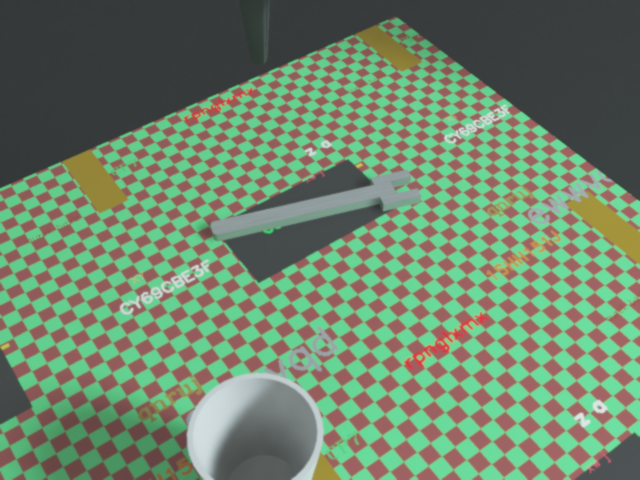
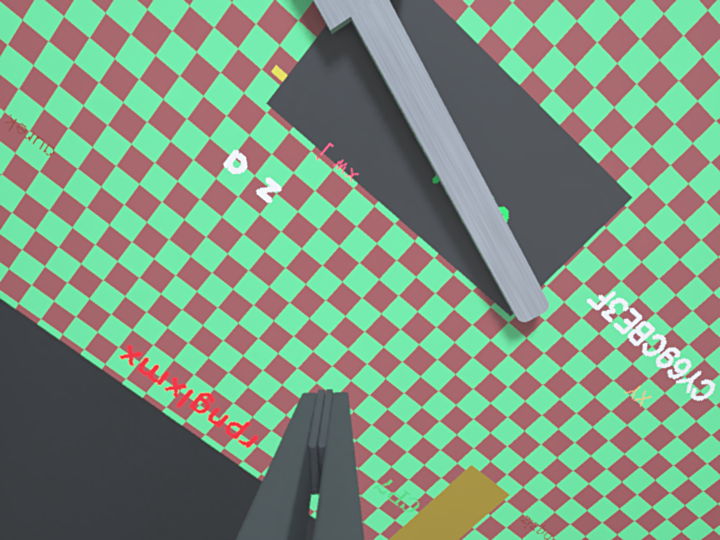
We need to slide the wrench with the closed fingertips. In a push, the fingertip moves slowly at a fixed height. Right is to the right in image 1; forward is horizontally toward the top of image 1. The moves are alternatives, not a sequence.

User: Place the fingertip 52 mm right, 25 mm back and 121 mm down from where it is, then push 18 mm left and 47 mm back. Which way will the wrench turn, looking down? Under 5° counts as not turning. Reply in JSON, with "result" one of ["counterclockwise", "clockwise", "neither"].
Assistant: {"result": "counterclockwise"}

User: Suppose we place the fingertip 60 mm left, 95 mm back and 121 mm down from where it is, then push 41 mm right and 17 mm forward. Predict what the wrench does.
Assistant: It slides along with almost no turn.

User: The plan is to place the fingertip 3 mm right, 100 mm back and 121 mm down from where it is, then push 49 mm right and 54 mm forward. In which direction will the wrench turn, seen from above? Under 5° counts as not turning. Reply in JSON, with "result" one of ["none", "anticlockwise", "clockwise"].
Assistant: {"result": "clockwise"}

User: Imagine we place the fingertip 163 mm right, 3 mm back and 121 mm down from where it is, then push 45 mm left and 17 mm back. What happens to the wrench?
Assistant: It slides along with almost no turn.

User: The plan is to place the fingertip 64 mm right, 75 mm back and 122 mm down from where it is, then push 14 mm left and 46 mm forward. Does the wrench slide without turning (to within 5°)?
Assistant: No.

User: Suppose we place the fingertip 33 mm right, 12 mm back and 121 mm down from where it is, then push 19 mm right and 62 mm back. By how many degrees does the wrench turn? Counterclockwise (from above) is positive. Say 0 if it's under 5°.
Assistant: 24

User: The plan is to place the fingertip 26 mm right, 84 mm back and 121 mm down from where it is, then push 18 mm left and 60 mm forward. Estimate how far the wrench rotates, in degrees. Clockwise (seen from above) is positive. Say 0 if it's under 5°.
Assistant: 29

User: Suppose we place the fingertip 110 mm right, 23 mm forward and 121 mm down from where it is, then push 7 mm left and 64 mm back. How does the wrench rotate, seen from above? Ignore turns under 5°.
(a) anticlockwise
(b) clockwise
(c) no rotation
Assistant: b

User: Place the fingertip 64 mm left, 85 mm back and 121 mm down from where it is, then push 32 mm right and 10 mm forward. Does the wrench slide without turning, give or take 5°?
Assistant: Yes

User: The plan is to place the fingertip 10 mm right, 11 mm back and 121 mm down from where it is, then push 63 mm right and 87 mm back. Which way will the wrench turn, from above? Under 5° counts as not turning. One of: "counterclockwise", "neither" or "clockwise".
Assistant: counterclockwise
